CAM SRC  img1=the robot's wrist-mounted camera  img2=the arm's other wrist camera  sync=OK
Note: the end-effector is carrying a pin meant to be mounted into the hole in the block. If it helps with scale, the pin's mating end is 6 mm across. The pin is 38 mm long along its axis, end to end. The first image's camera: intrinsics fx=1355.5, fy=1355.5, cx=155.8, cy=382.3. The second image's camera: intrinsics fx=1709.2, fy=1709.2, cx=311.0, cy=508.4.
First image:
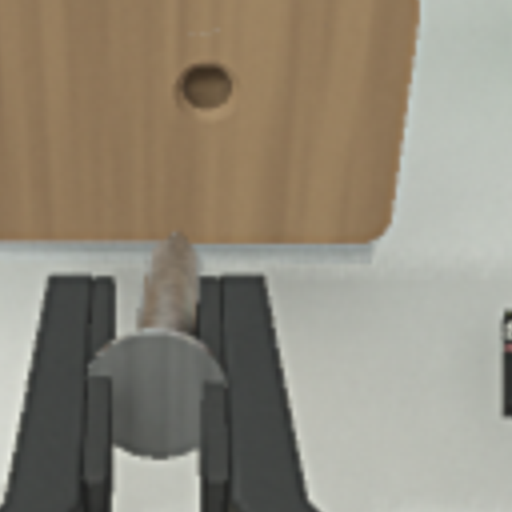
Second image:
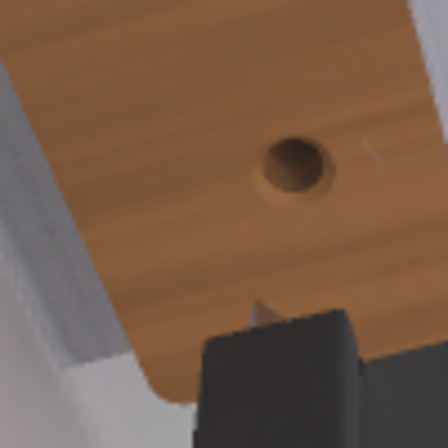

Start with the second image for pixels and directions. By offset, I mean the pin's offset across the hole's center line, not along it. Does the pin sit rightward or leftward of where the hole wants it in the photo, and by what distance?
Leftward, 4 mm
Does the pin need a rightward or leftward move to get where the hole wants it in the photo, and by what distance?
Rightward, 4 mm
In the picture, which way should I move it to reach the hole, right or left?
right
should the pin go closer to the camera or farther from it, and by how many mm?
farther from the camera, 3 mm
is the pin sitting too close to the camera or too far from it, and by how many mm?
too close to the camera, 3 mm
